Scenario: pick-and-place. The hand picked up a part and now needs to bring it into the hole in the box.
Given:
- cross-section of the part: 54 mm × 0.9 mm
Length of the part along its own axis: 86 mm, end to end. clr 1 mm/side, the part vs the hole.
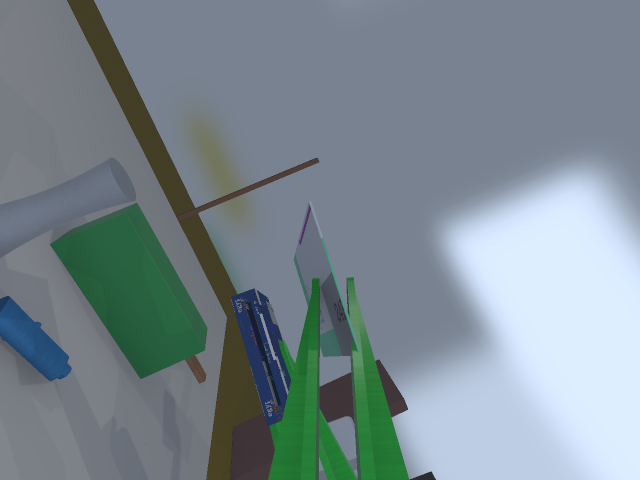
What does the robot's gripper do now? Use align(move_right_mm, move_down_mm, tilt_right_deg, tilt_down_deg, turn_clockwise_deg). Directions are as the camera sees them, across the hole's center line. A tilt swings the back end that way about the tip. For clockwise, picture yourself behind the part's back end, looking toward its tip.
align(-24.7, 23.4, -12, 0, -2)

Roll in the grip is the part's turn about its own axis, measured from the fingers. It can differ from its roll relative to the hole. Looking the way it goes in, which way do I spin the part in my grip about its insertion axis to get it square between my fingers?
Clockwise

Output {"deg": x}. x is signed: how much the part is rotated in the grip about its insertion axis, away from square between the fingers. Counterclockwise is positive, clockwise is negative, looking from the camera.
{"deg": 17}
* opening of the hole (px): [262, 352]
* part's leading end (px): [308, 306]
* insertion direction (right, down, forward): [0.09, 0.29, 0.95]
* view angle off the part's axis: 9°
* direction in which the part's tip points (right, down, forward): [-0.12, 0.28, 0.95]
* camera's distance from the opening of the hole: 22.2 cm
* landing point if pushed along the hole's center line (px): [309, 307]
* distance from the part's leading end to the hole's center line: 34.1 mm
